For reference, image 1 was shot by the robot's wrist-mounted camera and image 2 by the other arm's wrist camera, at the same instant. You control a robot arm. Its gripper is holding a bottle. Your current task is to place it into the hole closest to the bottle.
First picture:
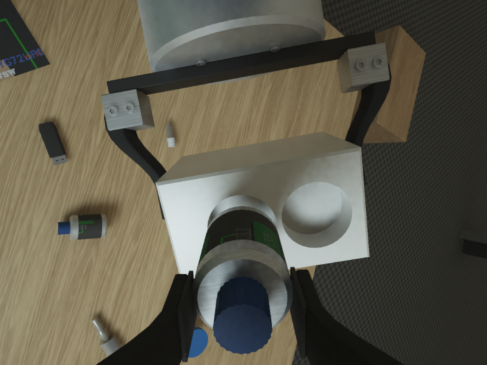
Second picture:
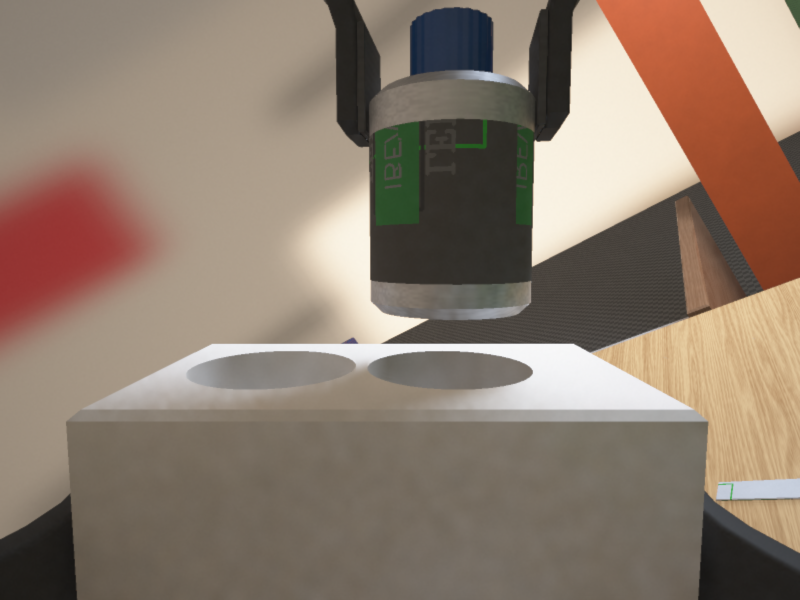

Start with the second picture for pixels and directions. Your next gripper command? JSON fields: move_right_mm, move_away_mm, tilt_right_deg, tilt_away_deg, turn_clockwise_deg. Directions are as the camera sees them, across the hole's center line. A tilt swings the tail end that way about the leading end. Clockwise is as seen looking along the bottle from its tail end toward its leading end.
{"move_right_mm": 0.0, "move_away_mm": 0.3, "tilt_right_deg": 0, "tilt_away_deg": 0, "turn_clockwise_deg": 0}
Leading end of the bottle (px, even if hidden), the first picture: (242, 238)
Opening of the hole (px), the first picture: (242, 228)
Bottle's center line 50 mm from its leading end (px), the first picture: (242, 325)
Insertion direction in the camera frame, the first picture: [-0.01, -0.26, 0.97]
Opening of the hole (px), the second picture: (448, 367)
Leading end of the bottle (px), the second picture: (449, 310)
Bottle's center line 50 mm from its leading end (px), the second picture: (451, 35)
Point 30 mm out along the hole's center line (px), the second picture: (450, 209)
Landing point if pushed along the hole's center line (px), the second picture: (448, 367)
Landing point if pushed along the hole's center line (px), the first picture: (242, 227)
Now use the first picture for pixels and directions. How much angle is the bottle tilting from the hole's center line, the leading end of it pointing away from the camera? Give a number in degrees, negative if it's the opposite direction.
0
